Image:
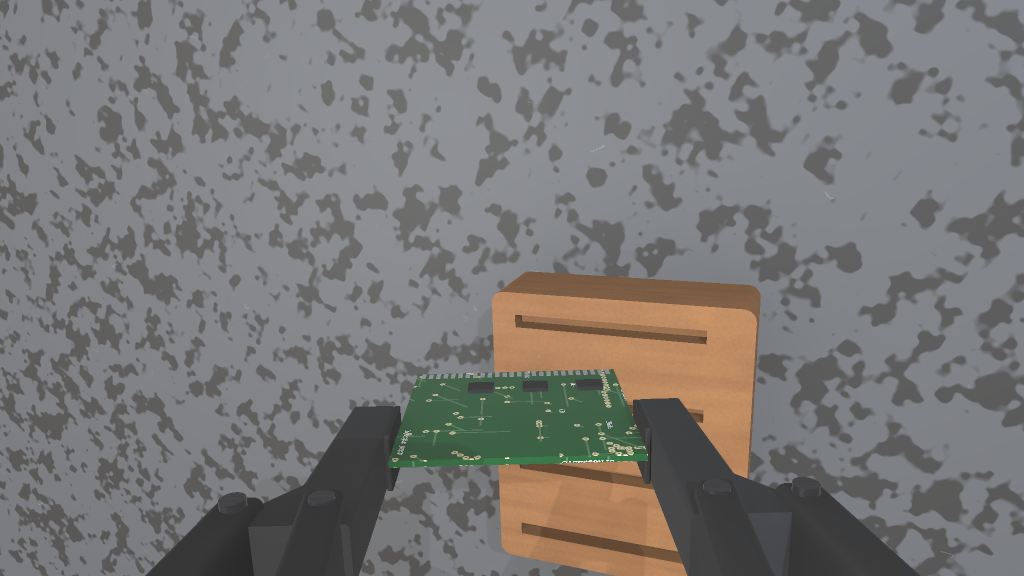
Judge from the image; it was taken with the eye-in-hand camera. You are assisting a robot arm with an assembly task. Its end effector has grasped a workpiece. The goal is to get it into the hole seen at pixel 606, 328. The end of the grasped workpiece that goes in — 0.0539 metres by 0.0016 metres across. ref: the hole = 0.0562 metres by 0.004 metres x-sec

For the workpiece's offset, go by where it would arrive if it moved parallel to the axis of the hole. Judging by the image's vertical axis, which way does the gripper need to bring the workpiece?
Up
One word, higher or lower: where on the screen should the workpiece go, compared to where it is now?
higher
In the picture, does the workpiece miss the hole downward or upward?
It misses downward in the picture.
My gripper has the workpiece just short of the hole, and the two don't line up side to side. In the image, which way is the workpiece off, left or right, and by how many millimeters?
Left, 20 mm
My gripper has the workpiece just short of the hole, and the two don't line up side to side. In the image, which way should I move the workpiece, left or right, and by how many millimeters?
Right, 20 mm
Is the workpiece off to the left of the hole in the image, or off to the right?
It's off to the left.
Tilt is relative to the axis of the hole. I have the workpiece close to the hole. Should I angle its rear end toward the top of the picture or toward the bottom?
Bottom
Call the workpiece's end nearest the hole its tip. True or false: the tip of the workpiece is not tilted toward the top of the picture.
True
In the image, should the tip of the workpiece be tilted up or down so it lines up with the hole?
up
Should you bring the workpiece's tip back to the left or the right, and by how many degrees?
The right, 21°
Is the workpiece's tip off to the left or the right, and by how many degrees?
The left, 21°
